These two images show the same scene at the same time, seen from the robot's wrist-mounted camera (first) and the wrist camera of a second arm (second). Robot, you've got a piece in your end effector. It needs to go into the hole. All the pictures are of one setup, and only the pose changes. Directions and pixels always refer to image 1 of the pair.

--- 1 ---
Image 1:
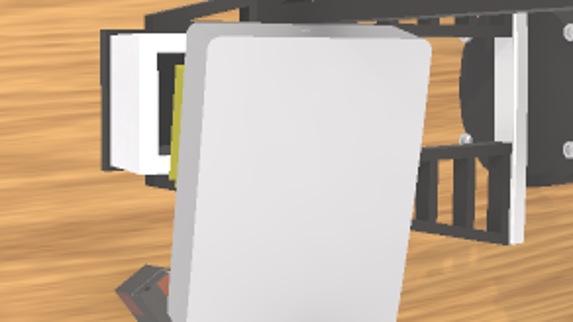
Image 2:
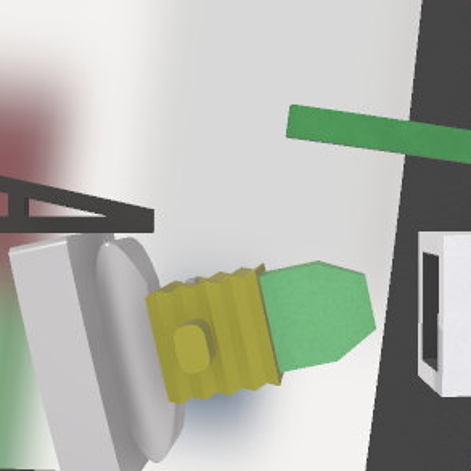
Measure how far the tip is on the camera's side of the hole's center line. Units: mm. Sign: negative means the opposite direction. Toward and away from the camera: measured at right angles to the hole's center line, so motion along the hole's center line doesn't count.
2.5

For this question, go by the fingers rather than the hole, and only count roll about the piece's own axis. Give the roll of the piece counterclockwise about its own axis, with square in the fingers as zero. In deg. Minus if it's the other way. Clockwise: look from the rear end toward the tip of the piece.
-1

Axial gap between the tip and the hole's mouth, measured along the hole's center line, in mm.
12.1 mm

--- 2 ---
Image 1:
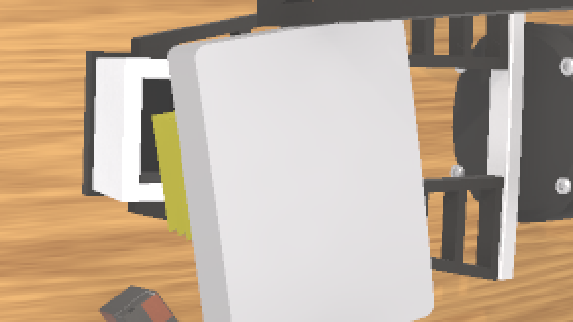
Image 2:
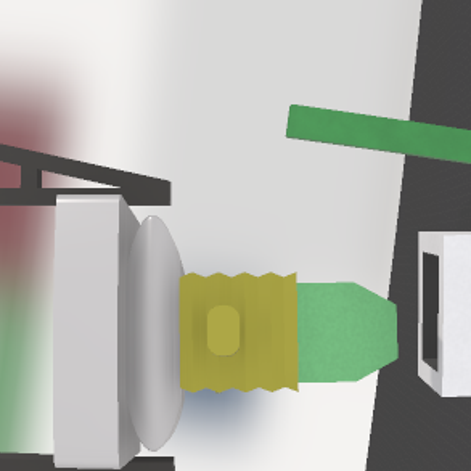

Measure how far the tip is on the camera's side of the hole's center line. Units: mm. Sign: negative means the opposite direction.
1.0

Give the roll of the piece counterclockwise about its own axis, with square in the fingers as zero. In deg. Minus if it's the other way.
9

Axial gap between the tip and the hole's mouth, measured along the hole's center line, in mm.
7.1 mm

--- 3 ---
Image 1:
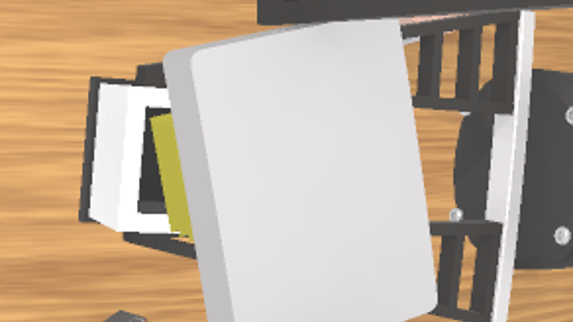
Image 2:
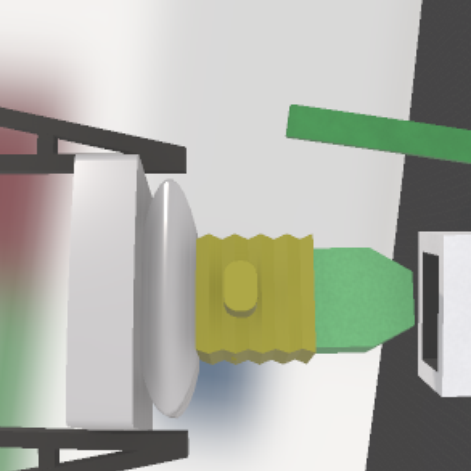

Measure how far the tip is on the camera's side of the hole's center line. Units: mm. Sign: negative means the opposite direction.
1.5

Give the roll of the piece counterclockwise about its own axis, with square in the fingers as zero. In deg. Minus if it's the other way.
11

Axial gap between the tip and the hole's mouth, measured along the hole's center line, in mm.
3.9 mm

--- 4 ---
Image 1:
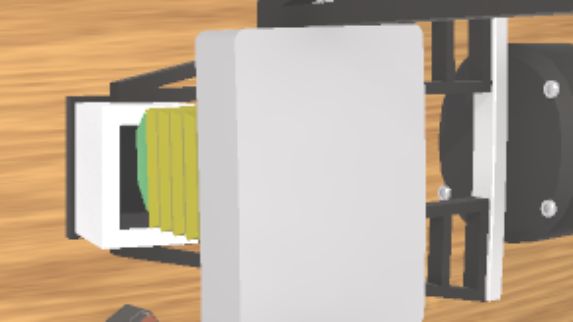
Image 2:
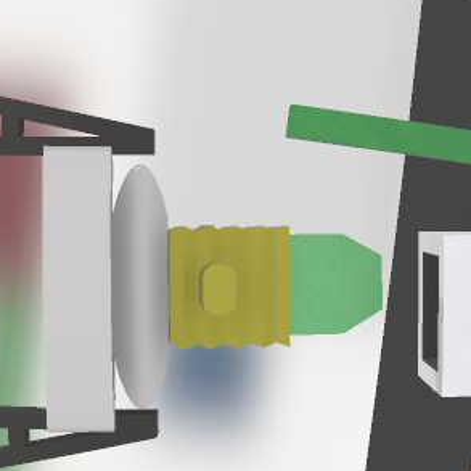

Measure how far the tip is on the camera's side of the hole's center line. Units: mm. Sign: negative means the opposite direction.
5.4

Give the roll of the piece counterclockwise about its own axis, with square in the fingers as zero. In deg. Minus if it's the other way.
2

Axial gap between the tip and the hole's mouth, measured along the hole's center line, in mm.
10.3 mm

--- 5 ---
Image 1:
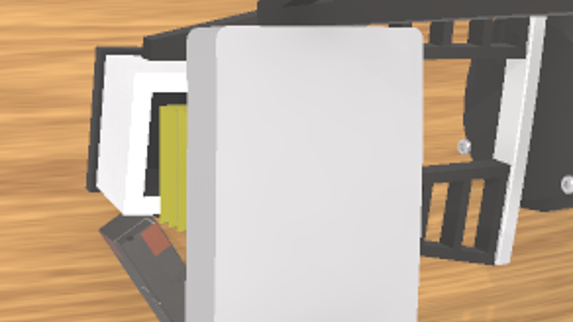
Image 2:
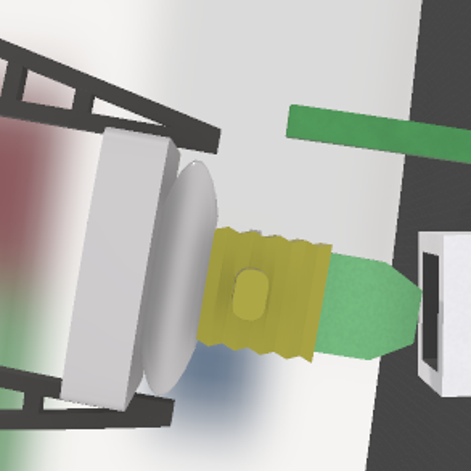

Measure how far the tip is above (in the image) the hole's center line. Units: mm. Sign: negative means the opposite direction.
-1.2

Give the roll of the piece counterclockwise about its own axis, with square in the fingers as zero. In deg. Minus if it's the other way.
0

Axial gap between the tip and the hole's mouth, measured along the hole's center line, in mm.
2.8 mm

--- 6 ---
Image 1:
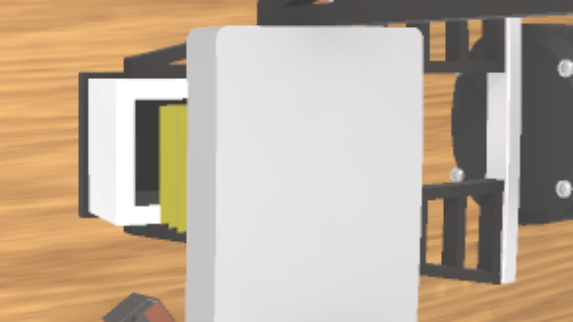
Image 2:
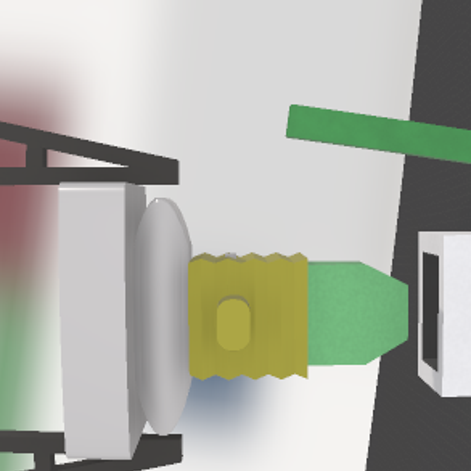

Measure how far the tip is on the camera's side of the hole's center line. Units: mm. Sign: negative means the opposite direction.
0.0

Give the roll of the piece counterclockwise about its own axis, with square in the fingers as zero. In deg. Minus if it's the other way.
0

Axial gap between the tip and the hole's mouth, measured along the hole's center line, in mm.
5.2 mm
